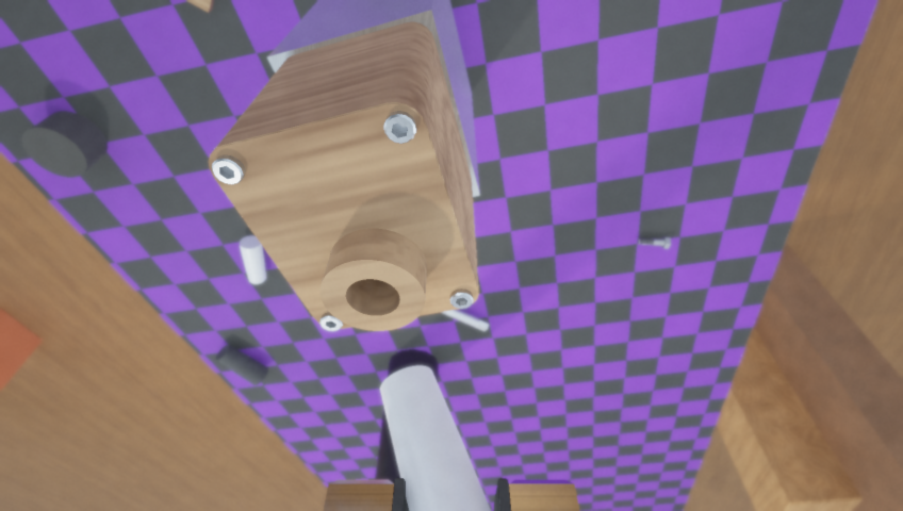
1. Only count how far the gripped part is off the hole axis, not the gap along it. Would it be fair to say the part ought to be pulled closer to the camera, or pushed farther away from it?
pulled

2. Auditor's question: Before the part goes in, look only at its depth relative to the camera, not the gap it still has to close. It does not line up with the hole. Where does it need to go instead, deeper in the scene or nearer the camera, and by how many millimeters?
Nearer the camera, 1.2 mm

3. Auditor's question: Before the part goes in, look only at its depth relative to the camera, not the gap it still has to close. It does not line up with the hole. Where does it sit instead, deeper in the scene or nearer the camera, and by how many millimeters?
Deeper in the scene, 1.2 mm

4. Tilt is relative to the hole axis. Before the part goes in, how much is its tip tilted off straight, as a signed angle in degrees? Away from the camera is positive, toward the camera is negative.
-2°

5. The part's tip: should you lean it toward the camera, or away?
away

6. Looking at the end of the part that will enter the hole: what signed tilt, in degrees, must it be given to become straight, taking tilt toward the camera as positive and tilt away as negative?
-2°

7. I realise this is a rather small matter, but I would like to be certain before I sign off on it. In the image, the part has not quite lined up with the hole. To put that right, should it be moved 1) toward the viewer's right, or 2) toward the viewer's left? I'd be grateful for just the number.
2

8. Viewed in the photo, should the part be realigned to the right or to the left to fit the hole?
Left

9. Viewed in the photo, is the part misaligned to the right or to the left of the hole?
Right

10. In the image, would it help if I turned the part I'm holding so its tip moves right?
Yes
